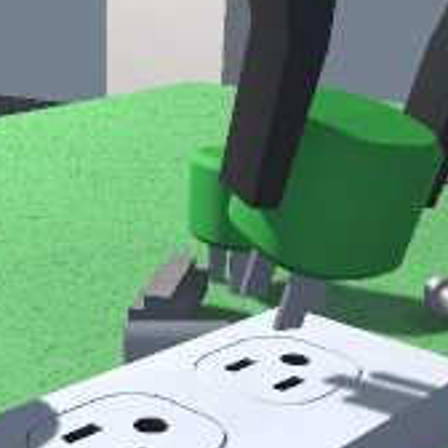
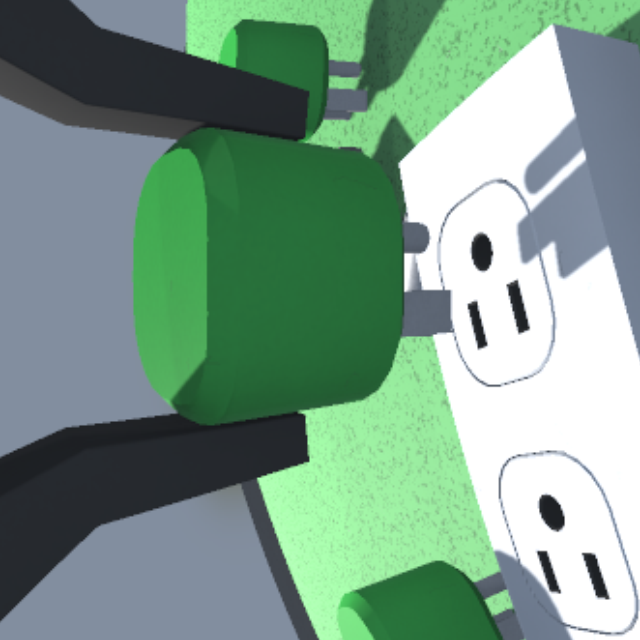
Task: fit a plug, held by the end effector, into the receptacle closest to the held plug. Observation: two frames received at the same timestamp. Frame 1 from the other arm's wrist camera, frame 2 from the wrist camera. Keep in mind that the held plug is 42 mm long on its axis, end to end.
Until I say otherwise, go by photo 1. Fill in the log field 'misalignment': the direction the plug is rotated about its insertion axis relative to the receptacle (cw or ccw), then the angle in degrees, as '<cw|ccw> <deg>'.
cw 17
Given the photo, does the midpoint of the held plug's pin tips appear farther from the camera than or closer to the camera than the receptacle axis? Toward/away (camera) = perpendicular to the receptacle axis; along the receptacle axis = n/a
Farther
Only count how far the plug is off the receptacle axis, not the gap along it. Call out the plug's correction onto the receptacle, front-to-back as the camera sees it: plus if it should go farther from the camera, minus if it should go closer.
-2.9 mm
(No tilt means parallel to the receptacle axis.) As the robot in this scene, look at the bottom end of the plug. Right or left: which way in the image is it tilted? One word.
left
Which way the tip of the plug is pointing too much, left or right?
It points too much to the left.
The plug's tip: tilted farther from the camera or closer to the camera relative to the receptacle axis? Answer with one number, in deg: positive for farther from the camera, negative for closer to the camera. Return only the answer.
8
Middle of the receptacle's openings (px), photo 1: (279, 367)
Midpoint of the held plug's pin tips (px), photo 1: (288, 310)
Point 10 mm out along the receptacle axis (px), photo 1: (282, 322)
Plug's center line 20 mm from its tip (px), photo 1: (318, 223)
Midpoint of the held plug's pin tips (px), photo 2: (421, 276)
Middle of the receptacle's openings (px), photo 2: (489, 286)
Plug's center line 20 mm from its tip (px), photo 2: (315, 276)
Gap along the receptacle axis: 11.7 mm
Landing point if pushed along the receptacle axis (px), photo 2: (482, 270)
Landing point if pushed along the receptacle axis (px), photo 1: (284, 362)
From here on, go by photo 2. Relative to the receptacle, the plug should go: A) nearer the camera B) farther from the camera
A
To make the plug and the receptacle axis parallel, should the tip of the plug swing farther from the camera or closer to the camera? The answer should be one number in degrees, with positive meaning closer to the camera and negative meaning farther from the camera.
14
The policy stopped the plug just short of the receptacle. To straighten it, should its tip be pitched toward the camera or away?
Its tip should be pitched toward the camera.
